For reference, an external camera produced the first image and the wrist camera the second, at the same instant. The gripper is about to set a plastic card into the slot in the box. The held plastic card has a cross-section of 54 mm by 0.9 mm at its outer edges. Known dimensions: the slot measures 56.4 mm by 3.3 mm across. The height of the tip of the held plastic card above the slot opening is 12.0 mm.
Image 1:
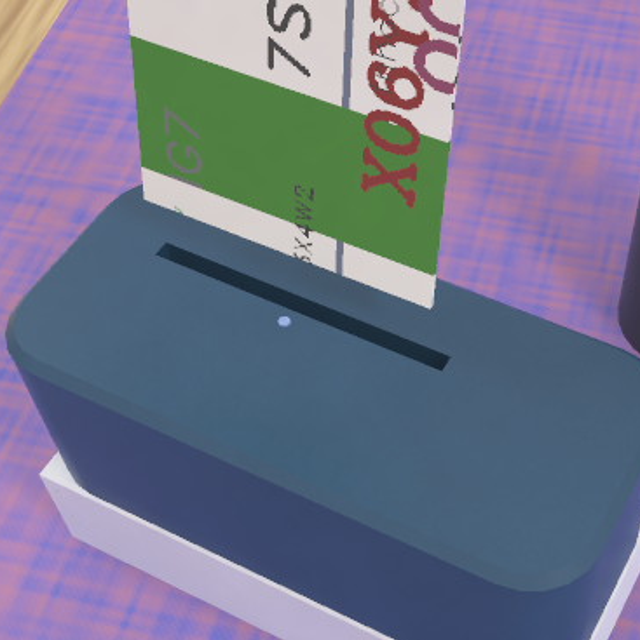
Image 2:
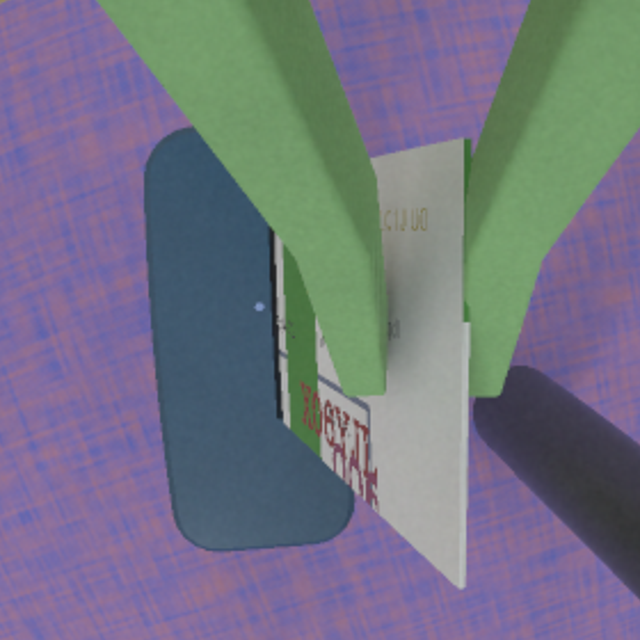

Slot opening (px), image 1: x=298, y=304
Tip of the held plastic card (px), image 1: x=283, y=251
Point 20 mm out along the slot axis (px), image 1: x=284, y=221
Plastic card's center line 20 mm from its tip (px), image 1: x=283, y=142
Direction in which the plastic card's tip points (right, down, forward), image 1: [-0.09, 0.73, 0.67]
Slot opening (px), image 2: x=278, y=305
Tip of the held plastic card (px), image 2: x=279, y=305
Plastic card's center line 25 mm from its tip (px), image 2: x=311, y=317
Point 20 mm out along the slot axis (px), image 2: x=277, y=317
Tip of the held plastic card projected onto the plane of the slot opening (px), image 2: x=279, y=299
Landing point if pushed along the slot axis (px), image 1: x=291, y=299
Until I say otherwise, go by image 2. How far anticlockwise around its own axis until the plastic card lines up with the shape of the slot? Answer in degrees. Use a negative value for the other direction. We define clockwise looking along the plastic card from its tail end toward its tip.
0
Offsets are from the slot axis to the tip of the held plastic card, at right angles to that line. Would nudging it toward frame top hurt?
Yes
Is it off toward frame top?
Yes
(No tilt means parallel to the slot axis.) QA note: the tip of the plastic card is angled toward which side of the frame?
Left
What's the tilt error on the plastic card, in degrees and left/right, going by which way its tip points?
14° left
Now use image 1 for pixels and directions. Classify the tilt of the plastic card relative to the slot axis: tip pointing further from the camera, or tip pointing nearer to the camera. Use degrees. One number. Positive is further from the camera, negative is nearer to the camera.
-12
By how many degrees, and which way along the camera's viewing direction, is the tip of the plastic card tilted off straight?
12° toward the camera
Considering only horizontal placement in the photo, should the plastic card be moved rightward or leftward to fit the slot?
It should be moved rightward.
